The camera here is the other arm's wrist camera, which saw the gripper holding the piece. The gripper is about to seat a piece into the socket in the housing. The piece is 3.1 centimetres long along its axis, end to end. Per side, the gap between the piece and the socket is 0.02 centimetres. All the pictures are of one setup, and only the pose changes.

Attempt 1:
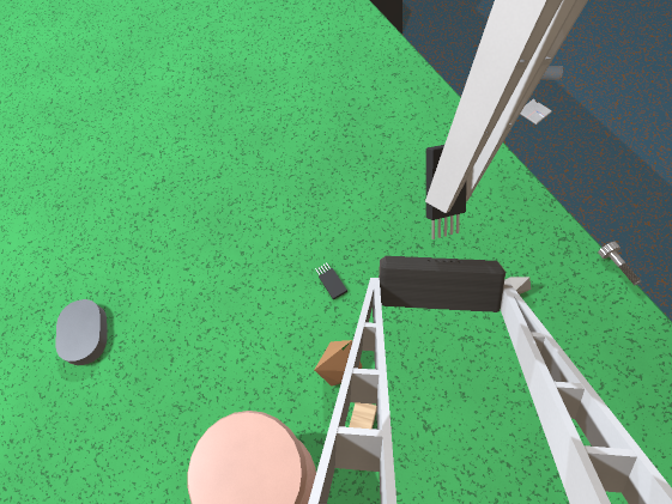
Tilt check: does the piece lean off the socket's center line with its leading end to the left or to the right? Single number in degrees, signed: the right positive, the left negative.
4.6
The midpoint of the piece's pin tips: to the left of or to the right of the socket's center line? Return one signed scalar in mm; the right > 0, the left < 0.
-0.8

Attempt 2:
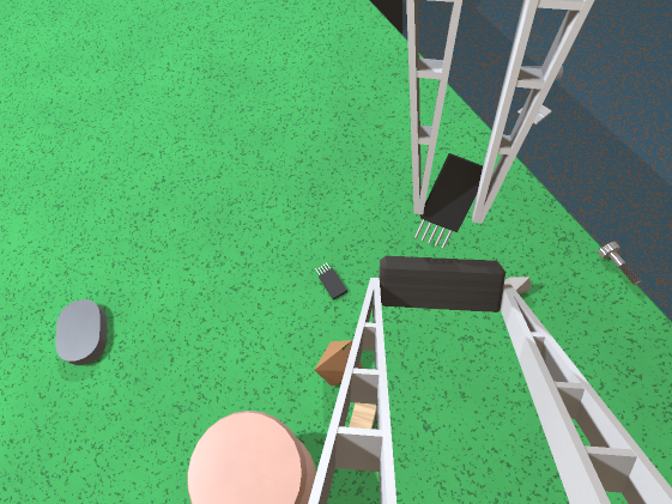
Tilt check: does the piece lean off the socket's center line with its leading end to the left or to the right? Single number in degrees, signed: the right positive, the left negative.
-18.9
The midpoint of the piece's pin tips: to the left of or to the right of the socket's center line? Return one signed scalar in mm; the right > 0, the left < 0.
-5.9

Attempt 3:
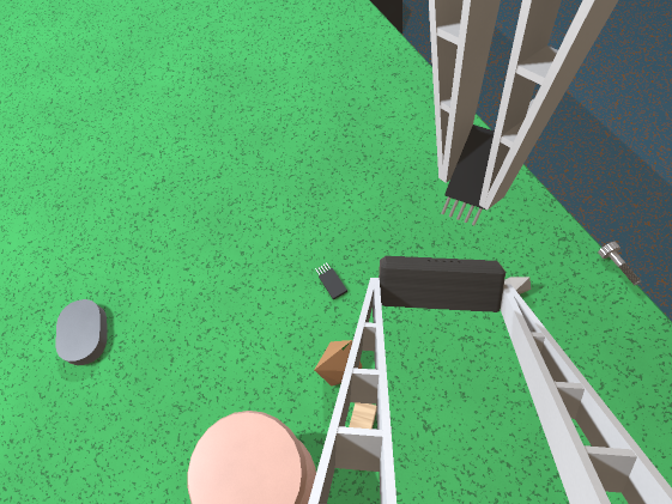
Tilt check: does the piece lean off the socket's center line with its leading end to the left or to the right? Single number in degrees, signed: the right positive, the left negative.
-14.0
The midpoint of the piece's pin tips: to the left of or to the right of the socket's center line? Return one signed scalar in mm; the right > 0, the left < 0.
2.6

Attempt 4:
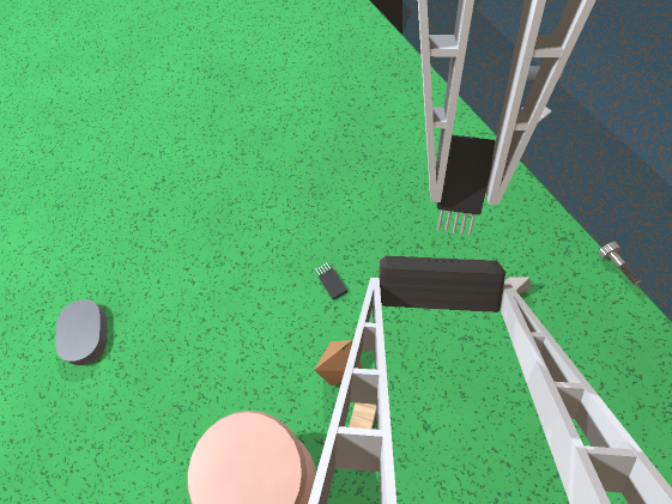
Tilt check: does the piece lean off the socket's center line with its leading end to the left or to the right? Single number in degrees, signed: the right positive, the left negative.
-5.0
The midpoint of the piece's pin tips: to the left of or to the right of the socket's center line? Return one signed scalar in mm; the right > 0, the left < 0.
1.8

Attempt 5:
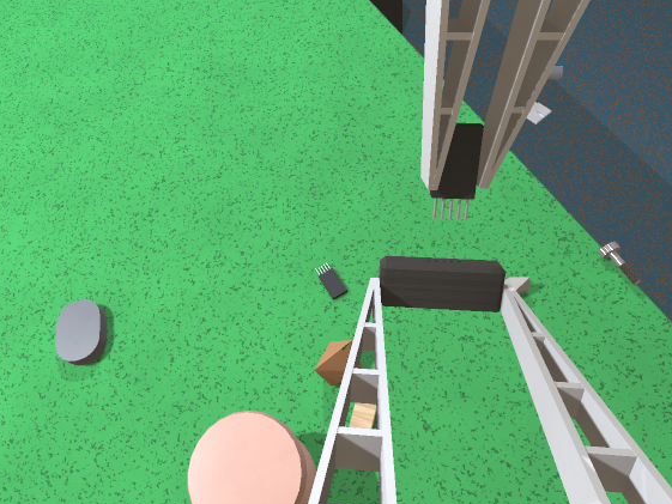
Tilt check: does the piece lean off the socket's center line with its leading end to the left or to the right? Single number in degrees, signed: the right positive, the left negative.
0.0
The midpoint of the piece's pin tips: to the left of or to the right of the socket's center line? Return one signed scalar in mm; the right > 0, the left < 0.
0.0

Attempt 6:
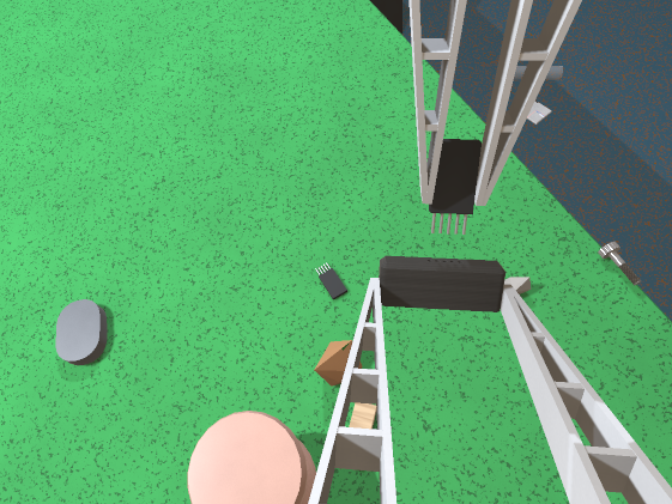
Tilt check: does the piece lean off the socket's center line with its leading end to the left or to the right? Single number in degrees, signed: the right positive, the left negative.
0.0
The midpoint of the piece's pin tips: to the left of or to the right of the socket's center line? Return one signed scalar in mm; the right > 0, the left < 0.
0.0

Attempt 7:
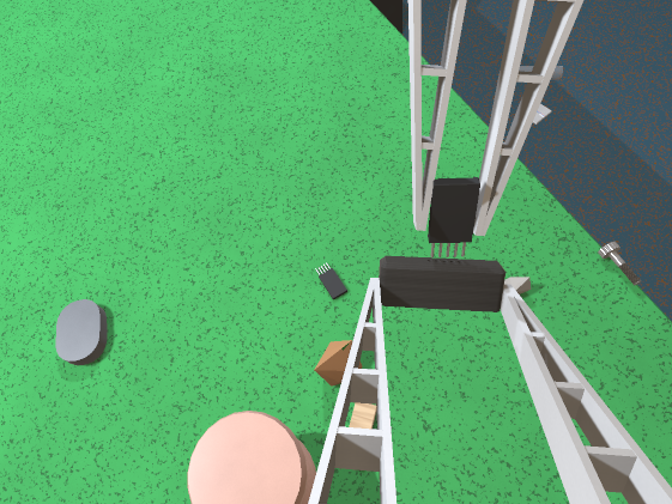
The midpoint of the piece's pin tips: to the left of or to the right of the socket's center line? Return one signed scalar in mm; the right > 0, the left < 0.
0.6

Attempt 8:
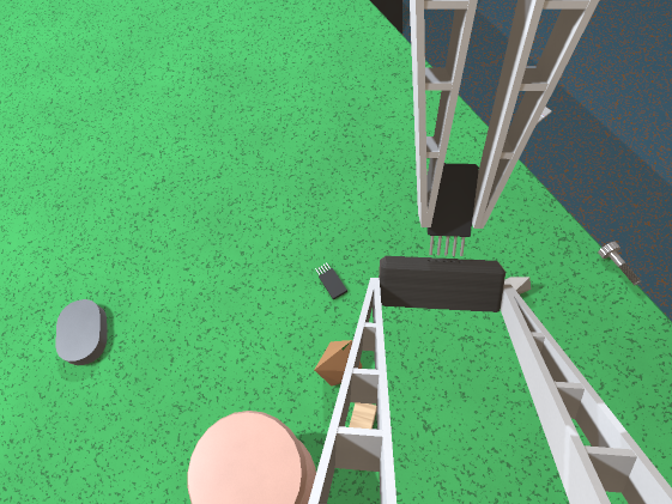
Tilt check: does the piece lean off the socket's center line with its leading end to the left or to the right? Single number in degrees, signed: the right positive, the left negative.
0.0
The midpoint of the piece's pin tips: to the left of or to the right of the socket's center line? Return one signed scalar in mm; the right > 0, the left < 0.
0.1
